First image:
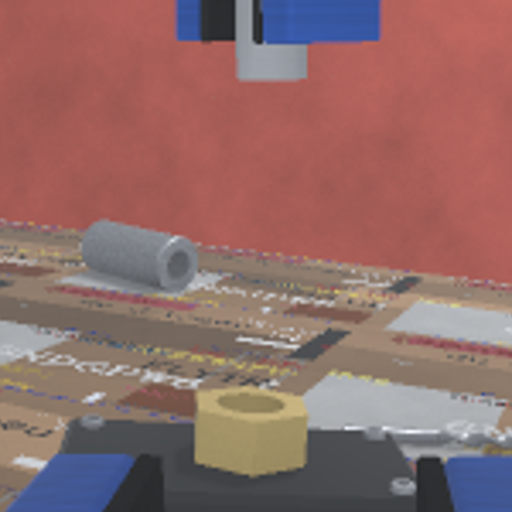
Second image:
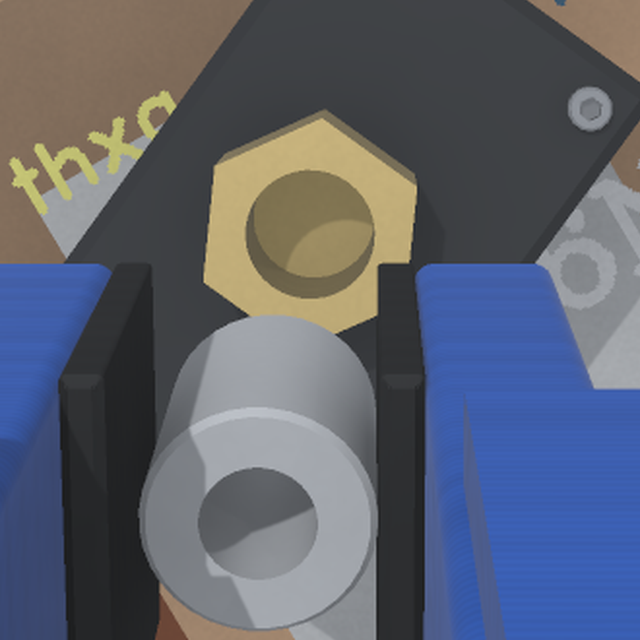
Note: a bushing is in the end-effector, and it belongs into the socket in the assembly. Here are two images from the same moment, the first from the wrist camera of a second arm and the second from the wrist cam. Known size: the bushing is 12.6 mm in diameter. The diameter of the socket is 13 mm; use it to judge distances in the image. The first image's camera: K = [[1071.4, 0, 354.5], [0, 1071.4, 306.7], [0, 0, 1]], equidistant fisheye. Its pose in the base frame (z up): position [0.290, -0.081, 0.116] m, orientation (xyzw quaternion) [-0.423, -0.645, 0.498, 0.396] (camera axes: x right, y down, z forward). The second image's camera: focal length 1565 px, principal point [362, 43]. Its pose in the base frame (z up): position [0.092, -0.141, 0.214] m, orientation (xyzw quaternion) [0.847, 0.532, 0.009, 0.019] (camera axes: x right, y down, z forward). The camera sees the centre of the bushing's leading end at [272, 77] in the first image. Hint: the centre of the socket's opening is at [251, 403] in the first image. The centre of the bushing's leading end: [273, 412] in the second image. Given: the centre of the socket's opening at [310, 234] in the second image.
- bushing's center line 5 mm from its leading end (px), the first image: [271, 50]
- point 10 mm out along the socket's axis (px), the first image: [254, 351]
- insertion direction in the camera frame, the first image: [-0.09, 0.98, 0.19]
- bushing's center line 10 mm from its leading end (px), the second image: [263, 484]
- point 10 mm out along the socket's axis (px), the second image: [306, 252]
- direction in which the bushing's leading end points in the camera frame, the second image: [0.00, -0.17, 0.99]
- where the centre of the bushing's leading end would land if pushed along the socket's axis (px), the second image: [310, 245]
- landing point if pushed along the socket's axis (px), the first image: [247, 403]
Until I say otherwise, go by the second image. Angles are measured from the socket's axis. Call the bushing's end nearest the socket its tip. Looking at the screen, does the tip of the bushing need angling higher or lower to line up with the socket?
Lower
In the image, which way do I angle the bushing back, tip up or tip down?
Tip down
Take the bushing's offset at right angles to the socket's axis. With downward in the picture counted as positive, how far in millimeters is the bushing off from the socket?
+1.1 mm
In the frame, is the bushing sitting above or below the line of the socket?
Below
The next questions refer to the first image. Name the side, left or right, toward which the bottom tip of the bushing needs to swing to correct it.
left
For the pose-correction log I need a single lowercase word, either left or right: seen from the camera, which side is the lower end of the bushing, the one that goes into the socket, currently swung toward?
right
